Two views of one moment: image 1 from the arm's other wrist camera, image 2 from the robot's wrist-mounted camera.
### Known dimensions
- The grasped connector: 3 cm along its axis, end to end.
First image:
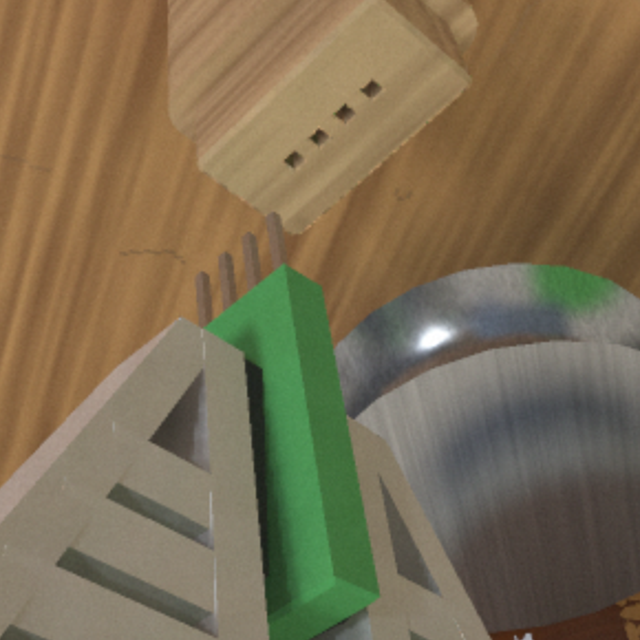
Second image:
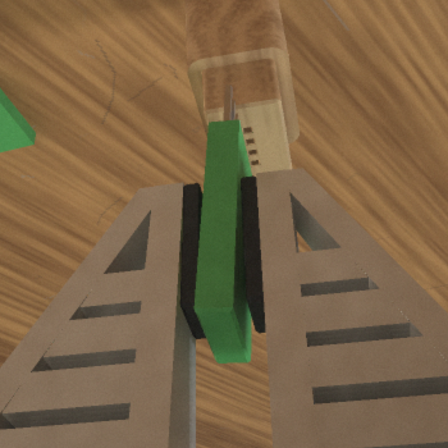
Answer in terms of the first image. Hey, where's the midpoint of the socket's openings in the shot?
(332, 127)

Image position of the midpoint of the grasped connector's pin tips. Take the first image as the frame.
(236, 246)

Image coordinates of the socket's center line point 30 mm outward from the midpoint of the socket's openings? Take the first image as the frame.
(405, 454)

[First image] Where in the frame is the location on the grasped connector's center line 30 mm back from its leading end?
(283, 635)

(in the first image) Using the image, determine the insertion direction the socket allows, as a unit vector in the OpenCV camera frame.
[-0.04, -0.60, 0.80]

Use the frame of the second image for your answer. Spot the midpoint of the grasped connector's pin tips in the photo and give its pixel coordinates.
(233, 108)

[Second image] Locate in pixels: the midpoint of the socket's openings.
(251, 147)

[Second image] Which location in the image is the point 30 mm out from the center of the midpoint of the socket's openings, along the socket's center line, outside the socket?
(276, 364)

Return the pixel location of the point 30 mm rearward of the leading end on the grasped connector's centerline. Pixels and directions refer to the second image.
(224, 339)

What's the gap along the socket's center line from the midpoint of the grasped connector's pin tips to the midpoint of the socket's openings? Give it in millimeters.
2 mm

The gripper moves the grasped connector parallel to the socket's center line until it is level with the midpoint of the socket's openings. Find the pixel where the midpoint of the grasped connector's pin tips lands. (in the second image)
(232, 96)

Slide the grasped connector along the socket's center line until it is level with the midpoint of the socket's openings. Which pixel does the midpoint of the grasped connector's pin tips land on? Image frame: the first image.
(235, 230)

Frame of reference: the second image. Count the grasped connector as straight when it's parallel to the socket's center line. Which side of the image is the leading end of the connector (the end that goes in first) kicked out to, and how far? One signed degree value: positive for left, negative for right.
-6°

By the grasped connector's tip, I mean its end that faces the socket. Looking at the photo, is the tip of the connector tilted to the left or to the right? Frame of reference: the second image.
To the right.

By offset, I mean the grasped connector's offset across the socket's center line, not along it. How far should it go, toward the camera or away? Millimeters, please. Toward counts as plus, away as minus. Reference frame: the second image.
-11 mm

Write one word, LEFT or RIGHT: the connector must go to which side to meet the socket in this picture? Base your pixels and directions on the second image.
RIGHT

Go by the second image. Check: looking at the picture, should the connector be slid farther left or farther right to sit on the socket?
Farther right

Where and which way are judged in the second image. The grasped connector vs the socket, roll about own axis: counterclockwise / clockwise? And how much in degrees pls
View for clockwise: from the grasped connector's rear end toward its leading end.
0 deg

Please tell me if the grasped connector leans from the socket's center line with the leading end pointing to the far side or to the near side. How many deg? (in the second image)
Far side, 3 deg

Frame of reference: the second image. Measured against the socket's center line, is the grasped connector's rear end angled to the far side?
No
